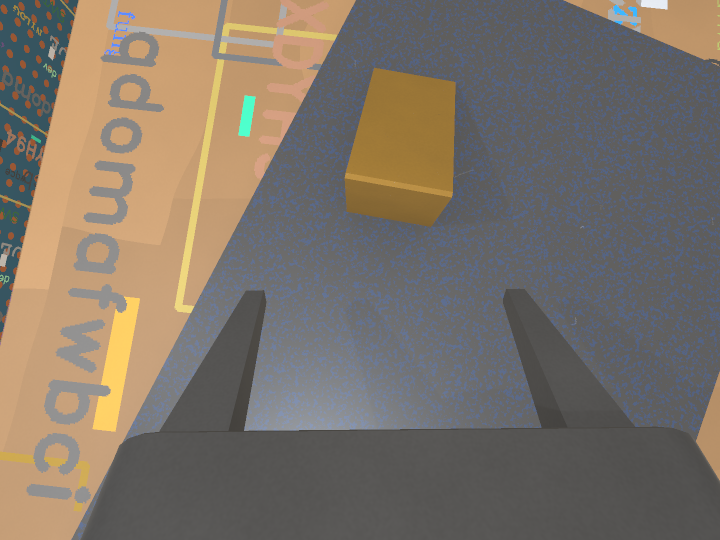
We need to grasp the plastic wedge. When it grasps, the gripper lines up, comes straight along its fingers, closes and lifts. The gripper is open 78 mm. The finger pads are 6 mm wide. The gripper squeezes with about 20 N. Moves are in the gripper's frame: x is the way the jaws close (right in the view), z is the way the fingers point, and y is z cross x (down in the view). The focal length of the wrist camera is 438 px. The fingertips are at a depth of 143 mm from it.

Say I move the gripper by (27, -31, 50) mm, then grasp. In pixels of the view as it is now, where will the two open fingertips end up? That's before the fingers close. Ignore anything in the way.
(347, 136) and (561, 135)

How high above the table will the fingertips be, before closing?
36 mm

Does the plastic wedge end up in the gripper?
No

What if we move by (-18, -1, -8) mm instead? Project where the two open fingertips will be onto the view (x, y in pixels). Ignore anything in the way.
(203, 313) and (455, 311)

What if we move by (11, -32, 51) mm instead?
(304, 133) and (517, 132)

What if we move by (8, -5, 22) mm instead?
(295, 241) and (514, 240)

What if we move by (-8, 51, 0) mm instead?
(262, 385) and (455, 383)

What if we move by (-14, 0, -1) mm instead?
(222, 297) and (463, 295)

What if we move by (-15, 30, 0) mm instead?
(235, 352) and (446, 351)
